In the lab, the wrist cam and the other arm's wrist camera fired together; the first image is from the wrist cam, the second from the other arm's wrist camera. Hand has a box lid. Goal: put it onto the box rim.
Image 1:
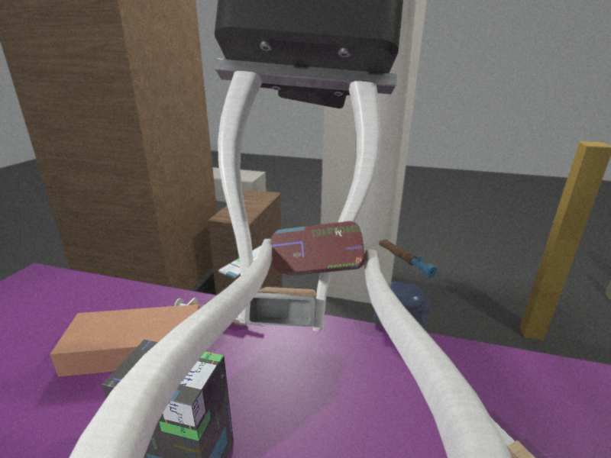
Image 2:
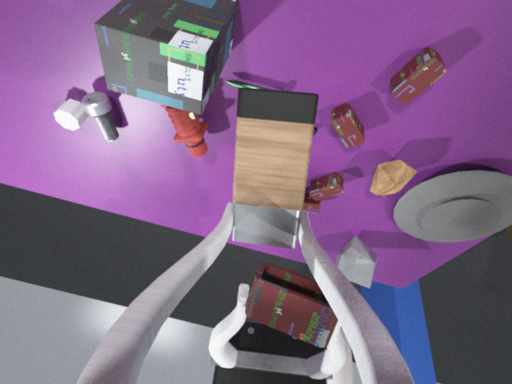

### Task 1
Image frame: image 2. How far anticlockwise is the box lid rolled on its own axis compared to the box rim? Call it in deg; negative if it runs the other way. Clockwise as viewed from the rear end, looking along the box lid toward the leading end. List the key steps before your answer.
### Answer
Across its leading end, its midline runs from [258, 268] to [343, 300]
Matched to the box rim, that would run from [257, 271] to [342, 297]
So it's rolled about 8° anticlockwise
Answer: 8
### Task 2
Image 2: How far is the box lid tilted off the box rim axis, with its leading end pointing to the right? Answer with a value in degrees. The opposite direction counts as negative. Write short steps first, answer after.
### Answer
Leading end at [299, 284]
10 mm back along its center line: [292, 304]
If it were straight, that would be at [296, 304]
The difference has a component of 4.2 px to the left
At about 2.4 px/mm, that's 4.2 / 2.4 = 1.8 mm
Its rear end leans asin(1.8 / 10) = 10° that way, so its leading end points to the right
Answer: 10
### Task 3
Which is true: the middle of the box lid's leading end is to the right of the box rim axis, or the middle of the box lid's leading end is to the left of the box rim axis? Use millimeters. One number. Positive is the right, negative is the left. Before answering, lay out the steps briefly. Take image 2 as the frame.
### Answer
Leading end at [299, 284], box rim at [264, 239]
Gap along the axis ≈ 4.3 mm
Pushed straight on, it lands at [301, 275]
Its miss has a component of 40.5 px to the right
Scale that way ≈ 2.23 px/mm
Offset = 40.5 / 2.23 = 18.2 mm
Answer: 18.2
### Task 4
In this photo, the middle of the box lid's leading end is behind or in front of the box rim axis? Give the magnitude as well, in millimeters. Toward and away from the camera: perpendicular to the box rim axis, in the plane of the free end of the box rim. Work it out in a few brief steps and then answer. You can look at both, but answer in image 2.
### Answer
Leading end at [299, 284], box rim at [264, 239]
Gap along the axis ≈ 4.3 mm
Pushed straight on, it lands at [301, 275]
Its miss has a component of 30.7 px toward the viewer
Scale that way ≈ 1.15 px/mm
Offset = 30.7 / 1.15 = 26.7 mm
Answer: in front, 26.7 mm
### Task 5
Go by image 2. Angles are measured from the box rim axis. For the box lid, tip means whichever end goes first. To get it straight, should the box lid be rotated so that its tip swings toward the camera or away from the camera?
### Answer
Toward the camera
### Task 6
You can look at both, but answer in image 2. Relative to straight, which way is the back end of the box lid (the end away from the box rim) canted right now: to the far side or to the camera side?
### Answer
Camera side
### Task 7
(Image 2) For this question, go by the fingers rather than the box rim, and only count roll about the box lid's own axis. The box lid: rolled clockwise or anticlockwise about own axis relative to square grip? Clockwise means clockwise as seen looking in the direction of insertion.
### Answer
anticlockwise
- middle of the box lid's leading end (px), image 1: [322, 252]
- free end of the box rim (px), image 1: [280, 311]
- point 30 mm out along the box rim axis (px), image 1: [272, 321]
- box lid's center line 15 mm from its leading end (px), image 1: [317, 248]
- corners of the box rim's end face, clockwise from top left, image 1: [246, 295], [315, 298], [314, 327], [244, 323]
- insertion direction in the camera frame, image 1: [0.02, 0.10, 0.99]
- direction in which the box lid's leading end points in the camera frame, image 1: [0.20, 0.19, 0.96]
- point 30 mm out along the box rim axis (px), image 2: [259, 289]
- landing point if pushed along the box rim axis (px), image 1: [322, 253]
